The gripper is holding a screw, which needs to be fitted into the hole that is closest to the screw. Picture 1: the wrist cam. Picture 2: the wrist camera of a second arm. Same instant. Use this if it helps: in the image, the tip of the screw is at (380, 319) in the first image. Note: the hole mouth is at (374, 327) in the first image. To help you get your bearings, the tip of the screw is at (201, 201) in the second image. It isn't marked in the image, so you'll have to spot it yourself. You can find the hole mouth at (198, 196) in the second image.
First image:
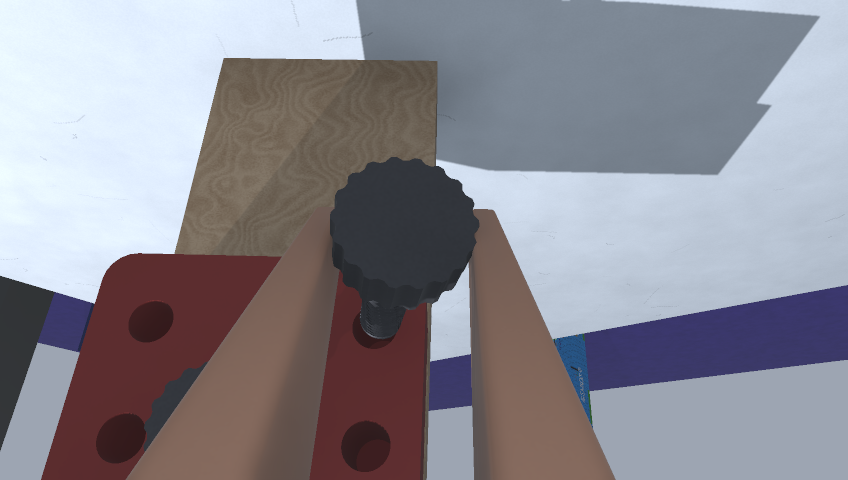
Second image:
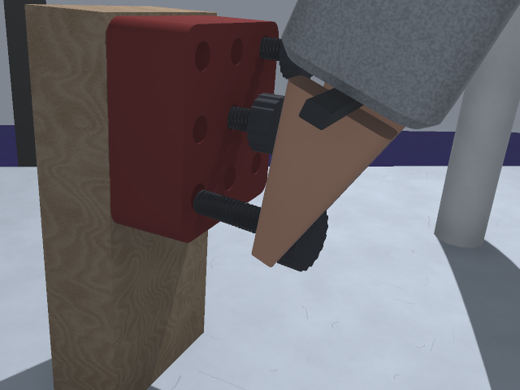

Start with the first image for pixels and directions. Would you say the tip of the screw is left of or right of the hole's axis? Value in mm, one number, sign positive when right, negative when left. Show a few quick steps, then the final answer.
Leading end at (380, 319), hole at (374, 327)
Gap along the axis ≈ 2.7 mm
Pushed straight in, it lands at (381, 322)
Its miss has a component of 7.5 px right
Scale that way ≈ 3.54 px/mm
Offset = 7.5 / 3.54 = 2.1 mm
Answer: 2.1
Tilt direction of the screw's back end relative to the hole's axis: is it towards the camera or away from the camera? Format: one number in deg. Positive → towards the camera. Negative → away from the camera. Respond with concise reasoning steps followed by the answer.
Leading end at (380, 319)
50 mm back along its center line: (400, 240)
If it were straight, that would be at (360, 237)
The difference has a component of 11.0 px towards the camera
At about 4.33 px/mm, that's 11.0 / 4.33 = 2.5 mm
Its back end leans asin(2.5 / 50) = 3° that way, so its leading end points away from the camera
Answer: 3
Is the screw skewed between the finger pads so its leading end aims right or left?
left
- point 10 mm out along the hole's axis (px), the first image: (371, 314)
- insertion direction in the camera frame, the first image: [0.02, 0.45, 0.89]
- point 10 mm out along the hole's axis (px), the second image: (216, 200)
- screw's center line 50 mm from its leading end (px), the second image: (292, 232)
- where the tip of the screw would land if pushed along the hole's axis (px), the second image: (196, 200)
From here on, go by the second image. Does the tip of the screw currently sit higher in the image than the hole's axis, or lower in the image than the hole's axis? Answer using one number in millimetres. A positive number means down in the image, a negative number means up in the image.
2.0
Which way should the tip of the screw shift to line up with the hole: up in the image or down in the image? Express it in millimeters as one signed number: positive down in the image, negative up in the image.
-2.0
